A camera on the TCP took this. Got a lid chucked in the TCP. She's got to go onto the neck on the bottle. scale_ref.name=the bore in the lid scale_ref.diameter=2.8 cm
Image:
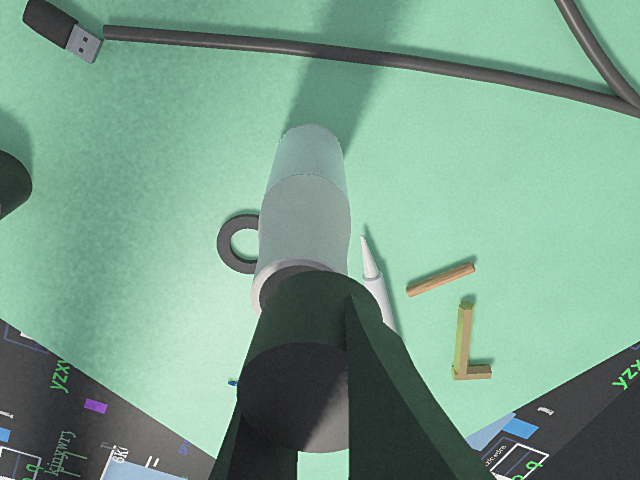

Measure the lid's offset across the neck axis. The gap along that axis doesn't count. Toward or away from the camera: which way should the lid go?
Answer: Toward the camera

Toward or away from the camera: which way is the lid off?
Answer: Away from the camera

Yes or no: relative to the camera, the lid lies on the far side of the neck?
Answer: Yes

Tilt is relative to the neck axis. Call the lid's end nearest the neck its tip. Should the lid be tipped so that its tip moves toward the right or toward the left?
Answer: Its tip should move toward the left.

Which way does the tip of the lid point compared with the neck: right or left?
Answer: Right

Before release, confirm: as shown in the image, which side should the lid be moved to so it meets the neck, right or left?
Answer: Left
